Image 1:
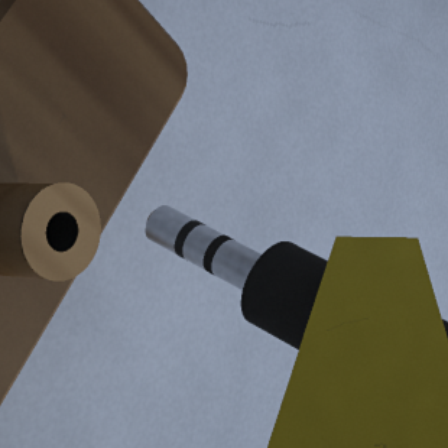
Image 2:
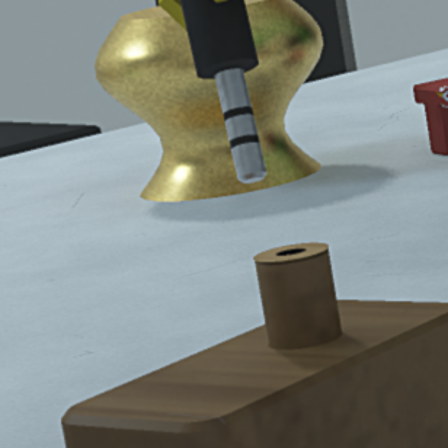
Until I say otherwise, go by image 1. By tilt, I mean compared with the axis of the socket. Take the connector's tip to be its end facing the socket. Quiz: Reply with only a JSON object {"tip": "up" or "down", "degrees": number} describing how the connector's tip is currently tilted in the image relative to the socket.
{"tip": "up", "degrees": 20}
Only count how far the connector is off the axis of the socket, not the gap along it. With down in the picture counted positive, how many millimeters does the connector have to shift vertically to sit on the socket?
1.3 mm
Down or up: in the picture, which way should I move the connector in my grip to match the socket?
down
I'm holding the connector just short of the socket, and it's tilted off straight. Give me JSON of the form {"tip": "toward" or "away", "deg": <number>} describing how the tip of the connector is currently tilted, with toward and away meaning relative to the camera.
{"tip": "toward", "deg": 7}
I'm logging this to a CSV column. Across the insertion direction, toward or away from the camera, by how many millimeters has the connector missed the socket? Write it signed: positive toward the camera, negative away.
-2.8
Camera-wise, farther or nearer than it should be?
Farther
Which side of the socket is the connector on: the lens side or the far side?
the far side
